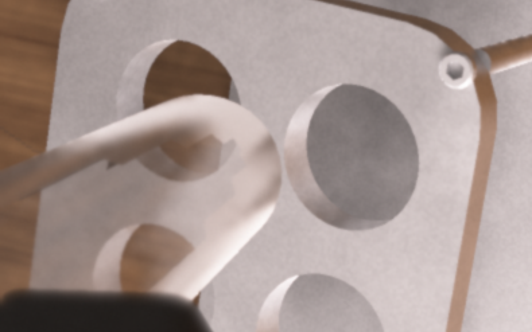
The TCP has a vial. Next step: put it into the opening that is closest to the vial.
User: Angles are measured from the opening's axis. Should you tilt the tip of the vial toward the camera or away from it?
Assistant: toward
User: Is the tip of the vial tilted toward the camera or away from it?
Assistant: away
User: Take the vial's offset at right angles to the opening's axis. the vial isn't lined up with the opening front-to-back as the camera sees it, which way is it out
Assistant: back, away from the camera
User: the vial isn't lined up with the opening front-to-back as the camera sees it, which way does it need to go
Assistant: forward, toward the camera
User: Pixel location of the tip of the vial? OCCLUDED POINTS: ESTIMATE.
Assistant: (201, 173)
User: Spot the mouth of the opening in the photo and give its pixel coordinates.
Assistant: (350, 157)
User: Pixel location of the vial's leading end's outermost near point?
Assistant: (269, 146)
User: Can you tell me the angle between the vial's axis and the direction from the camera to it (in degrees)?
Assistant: 16.3 degrees
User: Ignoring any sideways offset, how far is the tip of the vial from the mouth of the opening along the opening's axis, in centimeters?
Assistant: 3.4 cm
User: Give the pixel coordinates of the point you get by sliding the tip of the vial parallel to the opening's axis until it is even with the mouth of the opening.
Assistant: (321, 132)
